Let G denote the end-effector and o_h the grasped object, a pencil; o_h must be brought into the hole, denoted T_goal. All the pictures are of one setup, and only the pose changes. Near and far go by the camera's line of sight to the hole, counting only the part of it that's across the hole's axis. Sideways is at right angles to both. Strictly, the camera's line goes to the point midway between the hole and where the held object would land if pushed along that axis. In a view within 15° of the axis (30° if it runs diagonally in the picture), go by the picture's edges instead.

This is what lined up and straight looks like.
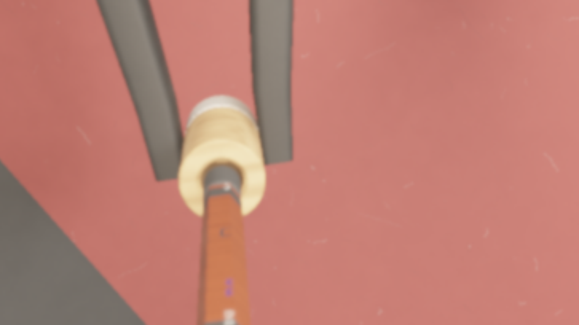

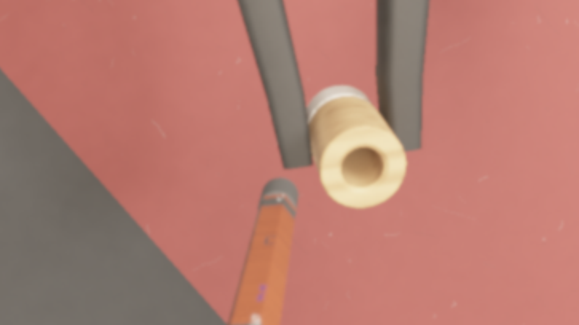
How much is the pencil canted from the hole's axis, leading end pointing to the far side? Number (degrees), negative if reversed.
4
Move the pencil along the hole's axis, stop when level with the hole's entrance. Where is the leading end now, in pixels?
[278, 186]
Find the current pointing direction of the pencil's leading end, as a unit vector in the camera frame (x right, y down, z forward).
[0.15, -0.40, 0.90]
